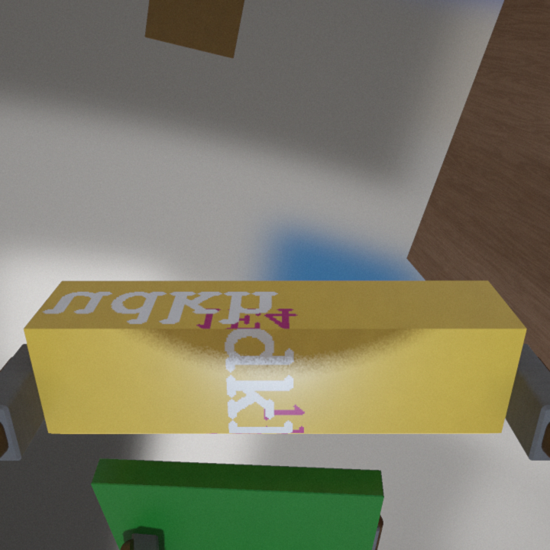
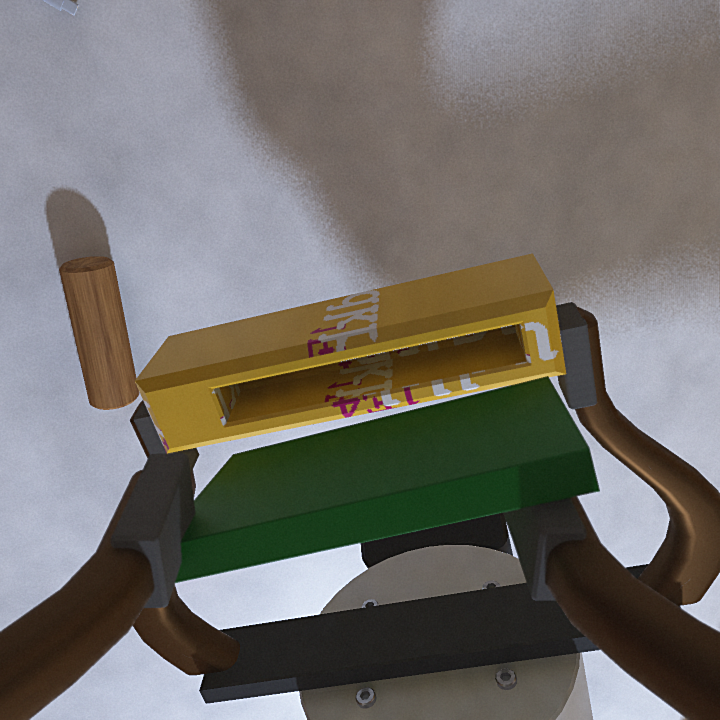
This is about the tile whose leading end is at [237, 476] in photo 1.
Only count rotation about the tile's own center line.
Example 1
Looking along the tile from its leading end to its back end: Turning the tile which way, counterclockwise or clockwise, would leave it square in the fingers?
counterclockwise
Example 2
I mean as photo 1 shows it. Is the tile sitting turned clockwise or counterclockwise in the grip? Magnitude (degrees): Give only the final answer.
clockwise, 16°
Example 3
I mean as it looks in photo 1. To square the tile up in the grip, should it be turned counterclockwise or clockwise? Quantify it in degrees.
counterclockwise, 16°
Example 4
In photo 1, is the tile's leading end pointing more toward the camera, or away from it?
toward
